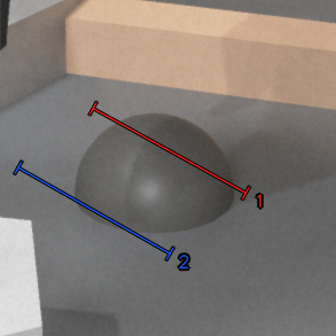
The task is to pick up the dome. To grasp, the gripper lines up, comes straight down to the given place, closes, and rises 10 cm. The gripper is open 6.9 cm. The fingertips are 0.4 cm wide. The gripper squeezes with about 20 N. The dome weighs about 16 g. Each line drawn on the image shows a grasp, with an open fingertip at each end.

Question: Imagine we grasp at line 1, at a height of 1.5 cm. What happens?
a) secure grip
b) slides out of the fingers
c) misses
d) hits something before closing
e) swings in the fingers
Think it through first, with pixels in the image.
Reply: Open fingertips: (93, 108) and (245, 192)
Way in: clear.
The fingers overlap it by 0.9 cm from their tips.
They meet a corner or a slope.
That's too steep for friction to hold.
Answer: b
